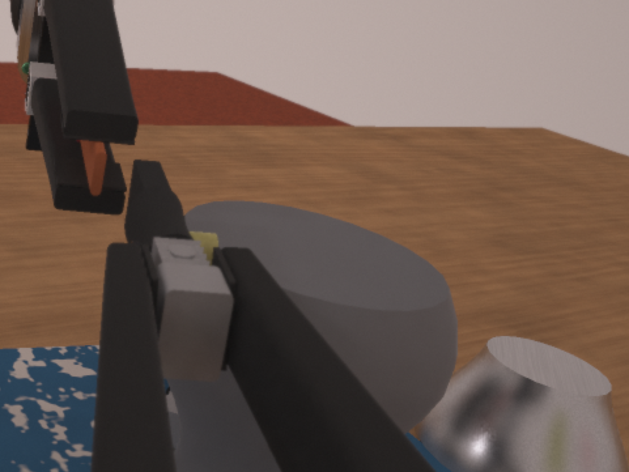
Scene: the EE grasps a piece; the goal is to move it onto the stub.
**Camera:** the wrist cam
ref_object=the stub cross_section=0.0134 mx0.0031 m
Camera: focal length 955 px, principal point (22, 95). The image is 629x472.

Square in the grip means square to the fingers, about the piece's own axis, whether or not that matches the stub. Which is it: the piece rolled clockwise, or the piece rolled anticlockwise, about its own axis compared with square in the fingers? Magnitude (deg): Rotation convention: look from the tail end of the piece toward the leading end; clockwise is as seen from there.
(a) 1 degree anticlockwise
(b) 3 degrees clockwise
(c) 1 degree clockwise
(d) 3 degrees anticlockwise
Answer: b
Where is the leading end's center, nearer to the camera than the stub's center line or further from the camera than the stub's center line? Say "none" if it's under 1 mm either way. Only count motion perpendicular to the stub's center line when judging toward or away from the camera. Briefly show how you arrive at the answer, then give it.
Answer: Leading end at (142, 189), stub at (98, 174)
Gap along the axis ≈ 3.6 mm
Pushed straight on, it lands at (140, 184)
Its miss has a component of 20.4 px further from the camera
Scale that way ≈ 3.22 px/mm
Offset = 20.4 / 3.22 = 6.3 mm
Final answer: further
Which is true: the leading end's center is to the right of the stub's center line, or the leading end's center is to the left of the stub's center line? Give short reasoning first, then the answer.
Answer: Leading end at (142, 189), stub at (98, 174)
Gap along the axis ≈ 3.6 mm
Pushed straight on, it lands at (140, 184)
Its miss has a component of 38.3 px to the right
Scale that way ≈ 3.59 px/mm
Offset = 38.3 / 3.59 = 10.7 mm
Final answer: right
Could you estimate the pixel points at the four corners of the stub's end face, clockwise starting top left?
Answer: (96, 151), (107, 153), (100, 195), (89, 194)
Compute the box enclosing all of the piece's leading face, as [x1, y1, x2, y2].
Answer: [125, 158, 160, 220]
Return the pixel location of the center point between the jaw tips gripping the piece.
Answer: (176, 287)
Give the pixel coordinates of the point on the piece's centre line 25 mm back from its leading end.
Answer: (156, 229)
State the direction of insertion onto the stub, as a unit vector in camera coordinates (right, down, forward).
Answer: [-0.02, -0.35, 0.94]
